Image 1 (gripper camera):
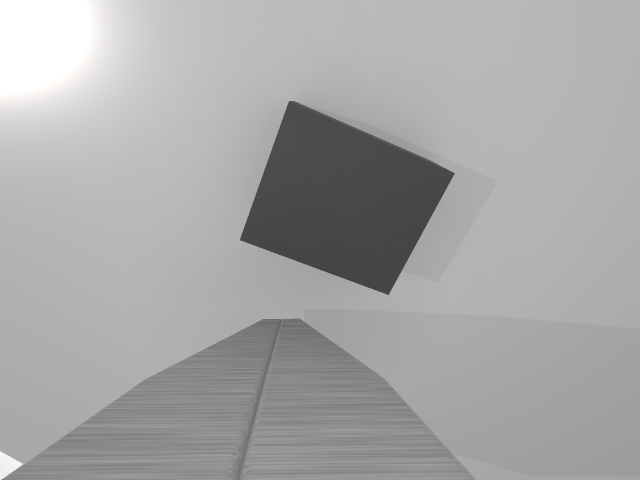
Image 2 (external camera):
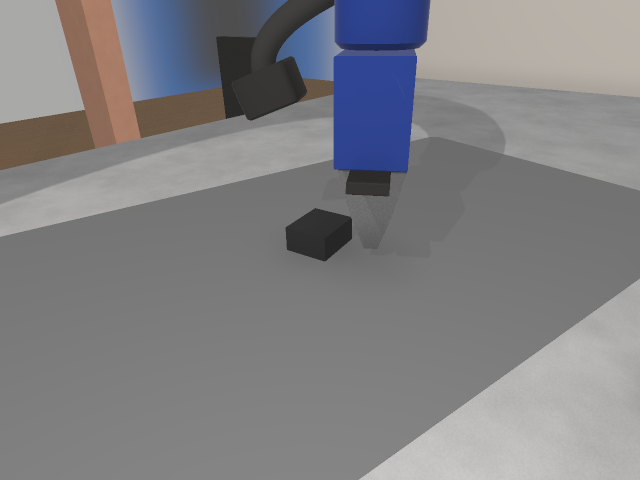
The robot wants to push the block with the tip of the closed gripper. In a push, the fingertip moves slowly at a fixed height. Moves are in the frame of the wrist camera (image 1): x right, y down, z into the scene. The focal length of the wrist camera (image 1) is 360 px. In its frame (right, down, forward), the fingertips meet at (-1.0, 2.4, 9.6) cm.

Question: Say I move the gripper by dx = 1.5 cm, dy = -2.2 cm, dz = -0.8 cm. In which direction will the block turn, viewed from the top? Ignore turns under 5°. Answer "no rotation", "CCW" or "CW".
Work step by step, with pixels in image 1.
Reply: The push goes from (282, 330) to (342, 248).
In image 1, it goes mostly up.
The center of mass is at (341, 197).
The push's line passes right of the center of mass.
Pushing up, right of the center of mass, turns it counterclockwise.
Answer: CCW

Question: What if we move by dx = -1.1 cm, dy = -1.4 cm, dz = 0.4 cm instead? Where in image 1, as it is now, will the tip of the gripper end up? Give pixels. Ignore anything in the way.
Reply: (245, 275)

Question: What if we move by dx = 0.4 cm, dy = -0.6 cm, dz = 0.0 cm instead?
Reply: (298, 308)

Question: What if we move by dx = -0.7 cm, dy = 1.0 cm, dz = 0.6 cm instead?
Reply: (260, 360)
